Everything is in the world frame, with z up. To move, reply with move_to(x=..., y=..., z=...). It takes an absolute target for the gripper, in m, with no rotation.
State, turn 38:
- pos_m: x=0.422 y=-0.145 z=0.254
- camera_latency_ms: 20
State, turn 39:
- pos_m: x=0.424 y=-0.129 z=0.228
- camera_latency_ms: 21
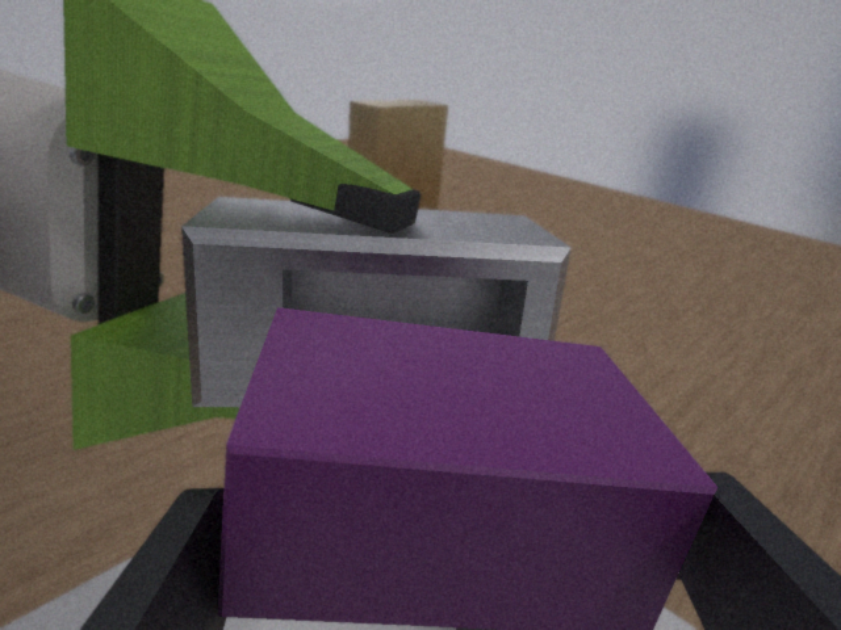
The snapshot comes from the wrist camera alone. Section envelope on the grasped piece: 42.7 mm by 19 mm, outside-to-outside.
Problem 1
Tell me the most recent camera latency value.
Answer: 21 ms
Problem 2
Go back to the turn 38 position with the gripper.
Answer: move_to(x=0.422, y=-0.145, z=0.254)
